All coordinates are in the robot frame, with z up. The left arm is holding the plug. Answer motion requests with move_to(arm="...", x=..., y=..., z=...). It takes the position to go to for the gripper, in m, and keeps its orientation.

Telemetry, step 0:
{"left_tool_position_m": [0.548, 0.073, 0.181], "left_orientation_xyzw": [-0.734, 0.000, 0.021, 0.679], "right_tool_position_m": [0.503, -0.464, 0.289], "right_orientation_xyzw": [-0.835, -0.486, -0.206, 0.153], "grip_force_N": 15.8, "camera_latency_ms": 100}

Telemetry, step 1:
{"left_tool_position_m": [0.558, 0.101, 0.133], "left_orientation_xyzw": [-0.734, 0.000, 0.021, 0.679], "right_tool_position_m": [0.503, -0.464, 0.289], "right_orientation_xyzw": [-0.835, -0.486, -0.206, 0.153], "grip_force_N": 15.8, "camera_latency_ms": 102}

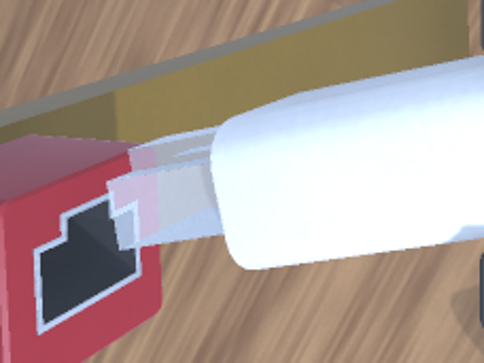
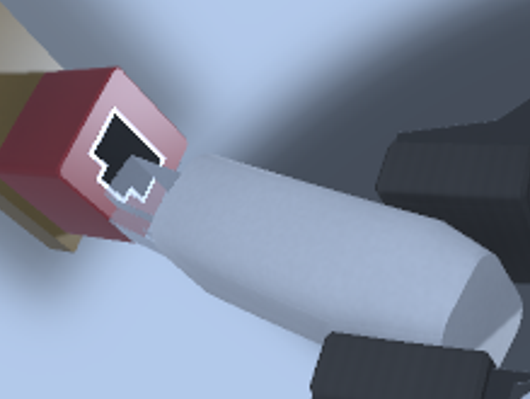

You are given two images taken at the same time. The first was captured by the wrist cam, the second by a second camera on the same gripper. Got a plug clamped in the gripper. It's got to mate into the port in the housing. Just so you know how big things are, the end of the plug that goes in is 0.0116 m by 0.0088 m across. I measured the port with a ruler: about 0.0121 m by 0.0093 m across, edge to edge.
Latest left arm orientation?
[-0.734, 0.000, 0.021, 0.679]
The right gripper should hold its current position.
move_to(arm="right", x=0.503, y=-0.464, z=0.289)
